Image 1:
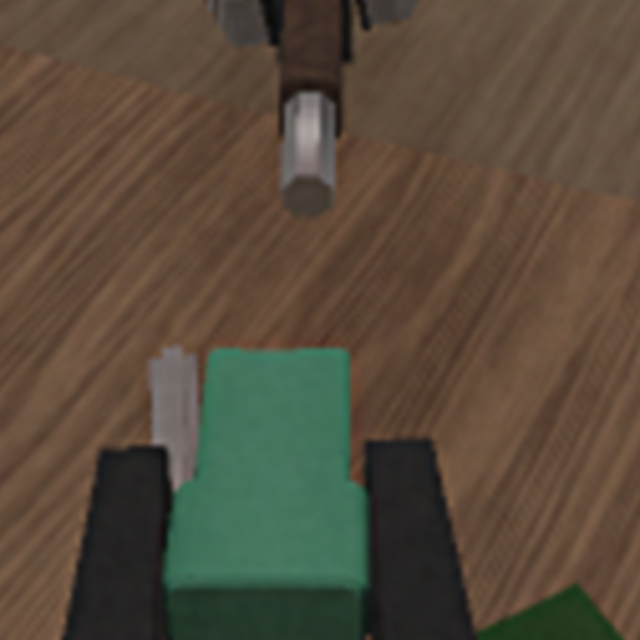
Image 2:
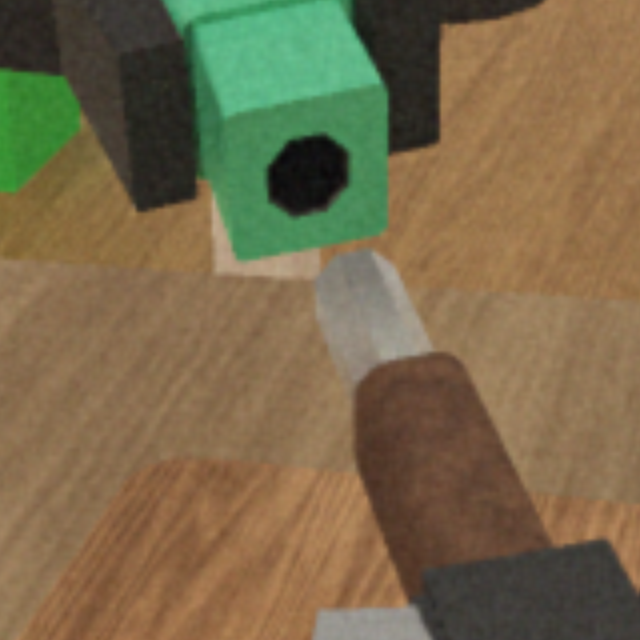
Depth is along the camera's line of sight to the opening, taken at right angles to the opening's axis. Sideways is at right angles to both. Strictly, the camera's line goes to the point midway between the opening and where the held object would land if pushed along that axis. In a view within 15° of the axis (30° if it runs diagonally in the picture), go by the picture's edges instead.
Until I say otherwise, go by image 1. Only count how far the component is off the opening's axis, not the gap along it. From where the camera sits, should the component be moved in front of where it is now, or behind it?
behind

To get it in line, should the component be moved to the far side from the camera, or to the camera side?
To the far side from the camera, 5 mm.

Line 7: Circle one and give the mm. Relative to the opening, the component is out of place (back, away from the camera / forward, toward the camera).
Forward, toward the camera, 5 mm

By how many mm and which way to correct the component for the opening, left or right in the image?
2 mm left

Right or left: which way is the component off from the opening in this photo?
It's off to the right.
